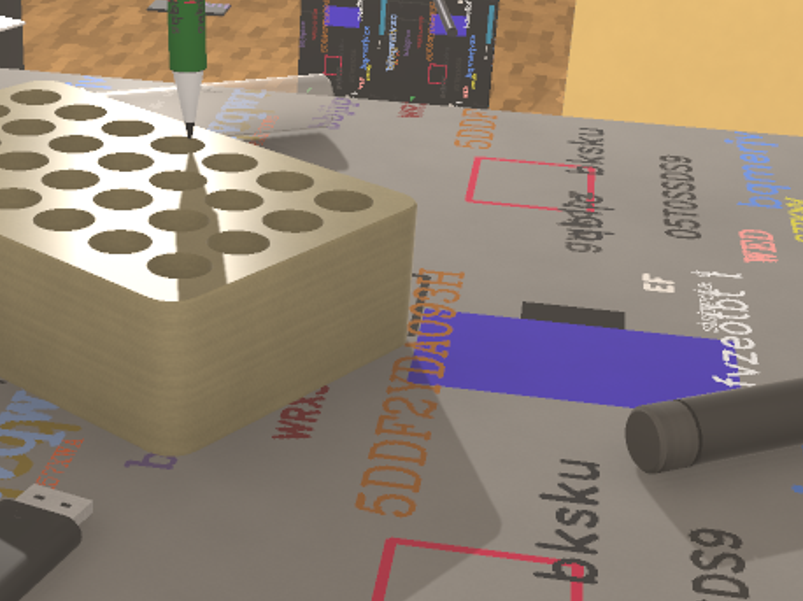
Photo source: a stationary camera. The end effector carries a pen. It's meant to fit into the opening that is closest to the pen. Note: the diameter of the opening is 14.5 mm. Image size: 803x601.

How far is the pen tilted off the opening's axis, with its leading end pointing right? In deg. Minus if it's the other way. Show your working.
Leading end at (190, 138)
30 mm back along its center line: (186, 24)
If it were straight, that would be at (190, 25)
The difference has a component of 4.0 px left
At about 3.95 px/mm, that's 4.0 / 3.95 = 1.0 mm
Its rear end leans asin(1.0 / 30) = 2° that way, so its leading end points right
Answer: 2
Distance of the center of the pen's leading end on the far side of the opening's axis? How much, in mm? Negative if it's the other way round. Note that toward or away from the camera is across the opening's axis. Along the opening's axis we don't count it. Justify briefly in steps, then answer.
Leading end at (190, 138), opening at (177, 145)
Gap along the axis ≈ 1.8 mm
Pushed straight in, it lands at (189, 145)
Its miss has a component of 0.3 px to the near side
Scale that way ≈ 1.26 px/mm
Offset = 0.3 / 1.26 = 0.2 mm
Answer: -0.2
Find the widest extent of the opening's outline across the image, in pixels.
55
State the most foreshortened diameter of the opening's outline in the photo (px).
18
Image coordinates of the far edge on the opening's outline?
(177, 136)
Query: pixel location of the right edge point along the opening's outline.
(205, 145)
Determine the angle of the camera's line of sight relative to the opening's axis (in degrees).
71
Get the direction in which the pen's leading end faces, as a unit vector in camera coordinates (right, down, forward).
[0.01, 0.89, 0.45]
